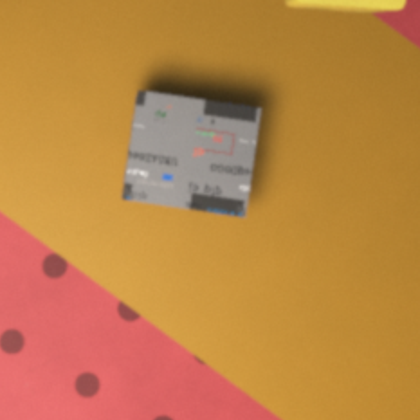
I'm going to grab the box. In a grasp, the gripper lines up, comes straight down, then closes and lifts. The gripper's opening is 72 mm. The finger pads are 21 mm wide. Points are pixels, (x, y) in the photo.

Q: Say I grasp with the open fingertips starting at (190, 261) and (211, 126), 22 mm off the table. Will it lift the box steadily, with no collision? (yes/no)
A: no
